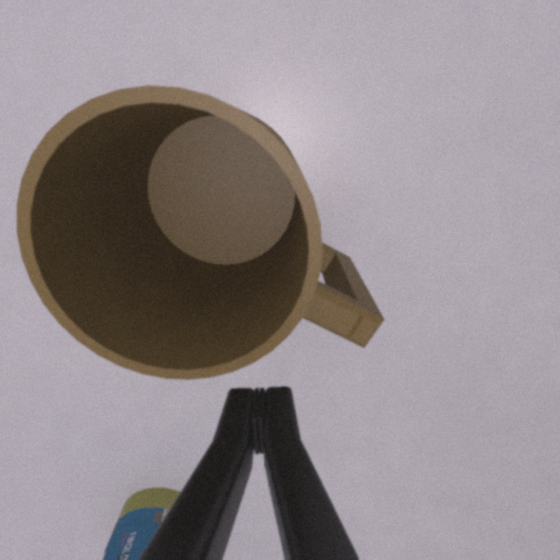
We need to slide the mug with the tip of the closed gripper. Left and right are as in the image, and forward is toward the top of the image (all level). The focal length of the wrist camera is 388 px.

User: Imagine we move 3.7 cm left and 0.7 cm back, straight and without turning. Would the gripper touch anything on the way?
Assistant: No.
